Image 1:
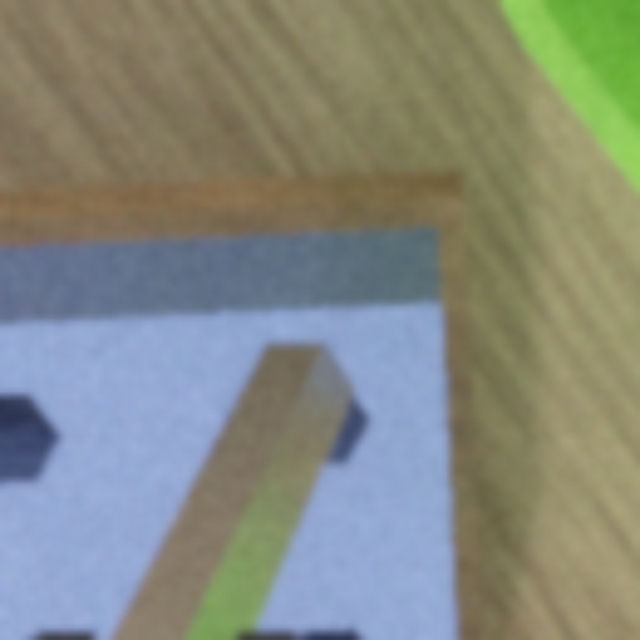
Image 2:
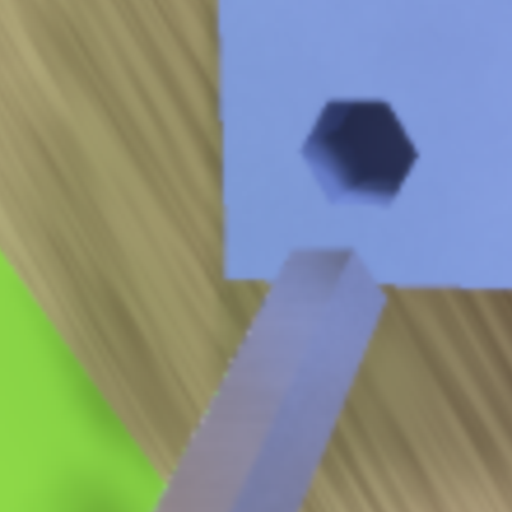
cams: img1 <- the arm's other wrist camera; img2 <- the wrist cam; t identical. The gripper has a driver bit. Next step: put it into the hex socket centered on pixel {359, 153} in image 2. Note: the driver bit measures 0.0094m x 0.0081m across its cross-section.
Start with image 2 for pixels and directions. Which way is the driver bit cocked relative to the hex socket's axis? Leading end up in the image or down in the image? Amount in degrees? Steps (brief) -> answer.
Leading end at (326, 295)
30 mm back along its center line: (255, 446)
If it were straight, that would be at (196, 396)
The difference has a component of 49.9 px down in the image
At about 14.44 px/mm, that's 49.9 / 14.44 = 3.5 mm
Its back end leans asin(3.5 / 30) = 7° that way, so its leading end points up in the image
Final answer: up, 7°
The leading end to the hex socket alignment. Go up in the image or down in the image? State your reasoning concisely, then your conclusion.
Leading end at (326, 295), hex socket at (359, 153)
Gap along the axis ≈ 11.3 mm
Pushed straight in, it lands at (367, 264)
Its miss has a component of 110.8 px down in the image
Scale that way ≈ 12.22 px/mm
Offset = 110.8 / 12.22 = 9.1 mm
Final answer: up
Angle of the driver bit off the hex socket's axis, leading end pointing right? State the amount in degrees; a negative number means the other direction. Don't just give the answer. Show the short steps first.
Leading end at (326, 295)
30 mm back along its center line: (255, 446)
If it were straight, that would be at (196, 396)
The difference has a component of 55.7 px right
At about 14.37 px/mm, that's 55.7 / 14.37 = 3.9 mm
Its back end leans asin(3.9 / 30) = 7° that way, so its leading end points left
Final answer: -7
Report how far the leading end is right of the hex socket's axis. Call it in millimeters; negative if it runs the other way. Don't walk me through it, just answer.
0.5
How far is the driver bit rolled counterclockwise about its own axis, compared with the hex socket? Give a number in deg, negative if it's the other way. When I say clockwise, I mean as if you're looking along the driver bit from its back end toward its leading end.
0
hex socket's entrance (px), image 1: (314, 422)
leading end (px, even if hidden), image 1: (299, 386)
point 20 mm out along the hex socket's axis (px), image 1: (310, 536)
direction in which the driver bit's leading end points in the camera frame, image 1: [0.01, -0.27, 0.96]
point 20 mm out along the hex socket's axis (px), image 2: (282, 201)
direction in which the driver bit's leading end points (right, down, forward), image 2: [0.01, -0.27, 0.96]
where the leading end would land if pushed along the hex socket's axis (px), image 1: (302, 327)
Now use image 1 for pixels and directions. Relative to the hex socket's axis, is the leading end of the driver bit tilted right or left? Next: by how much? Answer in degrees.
right, 8°
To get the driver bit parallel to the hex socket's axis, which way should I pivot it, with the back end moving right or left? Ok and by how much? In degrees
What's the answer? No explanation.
right, 8°
